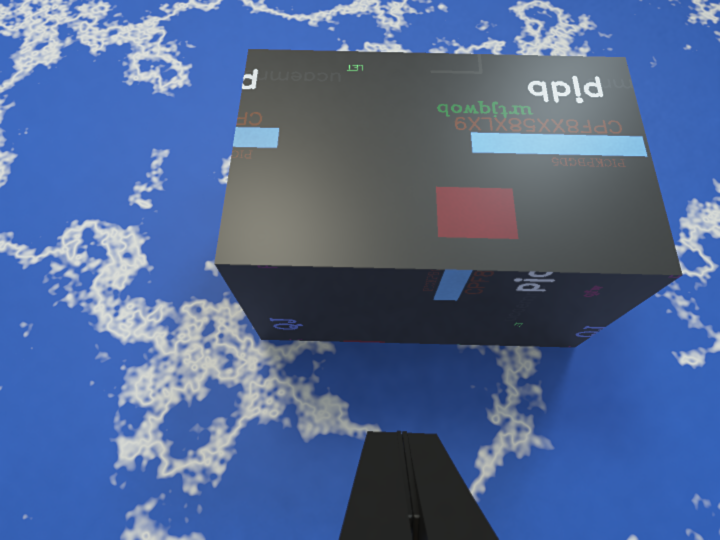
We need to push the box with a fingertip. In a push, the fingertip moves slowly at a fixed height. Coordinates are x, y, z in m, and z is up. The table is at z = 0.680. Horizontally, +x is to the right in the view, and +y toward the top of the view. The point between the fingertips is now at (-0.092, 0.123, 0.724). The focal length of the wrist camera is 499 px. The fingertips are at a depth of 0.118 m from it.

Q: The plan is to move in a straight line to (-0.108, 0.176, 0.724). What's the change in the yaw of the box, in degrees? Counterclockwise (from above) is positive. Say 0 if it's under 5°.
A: -14
